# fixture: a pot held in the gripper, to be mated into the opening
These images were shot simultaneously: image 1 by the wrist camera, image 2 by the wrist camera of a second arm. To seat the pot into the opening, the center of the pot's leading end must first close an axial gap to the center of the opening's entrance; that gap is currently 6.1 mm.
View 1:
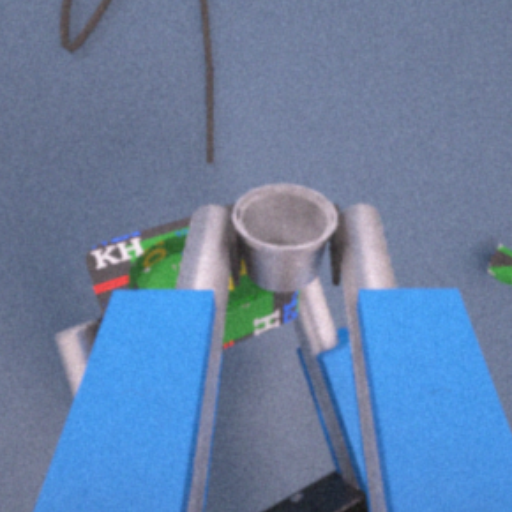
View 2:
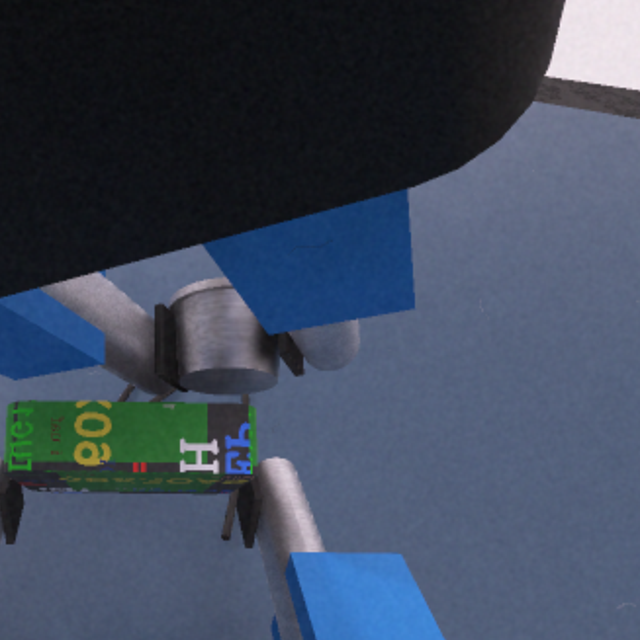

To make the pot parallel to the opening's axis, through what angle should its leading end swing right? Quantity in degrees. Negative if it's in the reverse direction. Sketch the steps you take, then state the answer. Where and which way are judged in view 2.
Leading end at (227, 382)
10 mm back along its center line: (228, 341)
If it were straight, that would be at (226, 342)
The difference has a component of 1.4 px right
At about 4.26 px/mm, that's 1.4 / 4.26 = 0.3 mm
Its tail end leans asin(0.3 / 10) = 2° that way, so its leading end points left
Answer: 2
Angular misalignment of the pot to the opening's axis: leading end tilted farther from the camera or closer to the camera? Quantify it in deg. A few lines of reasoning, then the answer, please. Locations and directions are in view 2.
Leading end at (227, 382)
10 mm back along its center line: (228, 341)
If it were straight, that would be at (226, 342)
The difference has a component of 0.2 px closer to the camera
At about 1.61 px/mm, that's 0.2 / 1.61 = 0.1 mm
Its tail end leans asin(0.1 / 10) = 1° that way, so its leading end points farther from the camera
Answer: 1° farther
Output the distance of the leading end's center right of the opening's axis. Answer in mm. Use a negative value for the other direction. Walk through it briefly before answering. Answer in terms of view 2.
Leading end at (227, 382), opening at (120, 422)
Gap along the axis ≈ 6.1 mm
Pushed straight in, it lands at (228, 407)
Its miss has a component of 106.9 px right
Scale that way ≈ 4.05 px/mm
Offset = 106.9 / 4.05 = 26.4 mm
Answer: 26.4
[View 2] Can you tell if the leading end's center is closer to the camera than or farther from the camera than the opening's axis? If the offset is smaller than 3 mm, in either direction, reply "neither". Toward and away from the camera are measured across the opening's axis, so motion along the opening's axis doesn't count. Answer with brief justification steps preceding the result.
View 2: leading end at (227, 382), opening at (120, 422)
View 1: leading end at (282, 264), opening at (185, 270)
Let g be the gap along the axis, d the offset away from view 2's camera, and s the offset to the right in view 2
s ≈ 26.4 mm
In view 2 it looks 9.9 mm out along the axis: 0.97 g - 0.23 d + 0.02 s = 9.9
In view 1 it looks -3.1 mm out along the axis: 0.72 g + 0.68 d + 0.11 s = -3.1
Solving: g = 6.0 mm, d = -15.2 mm
Answer: Closer
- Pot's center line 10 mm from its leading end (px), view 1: (283, 238)
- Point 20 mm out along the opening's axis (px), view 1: (177, 220)
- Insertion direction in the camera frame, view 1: [-0.01, 0.80, 0.60]
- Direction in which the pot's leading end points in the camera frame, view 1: [-0.05, 0.80, 0.60]
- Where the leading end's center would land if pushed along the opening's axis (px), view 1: (282, 278)
